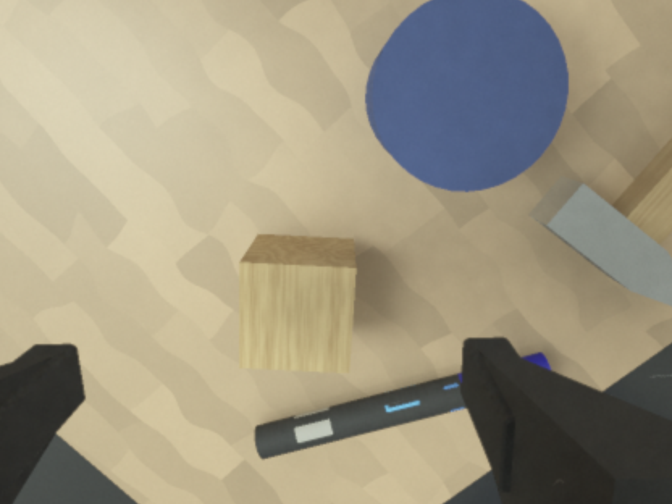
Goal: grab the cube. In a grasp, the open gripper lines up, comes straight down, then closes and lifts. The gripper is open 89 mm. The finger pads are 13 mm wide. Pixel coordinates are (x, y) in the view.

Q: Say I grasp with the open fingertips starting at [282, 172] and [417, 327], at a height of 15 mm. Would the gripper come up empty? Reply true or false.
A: true
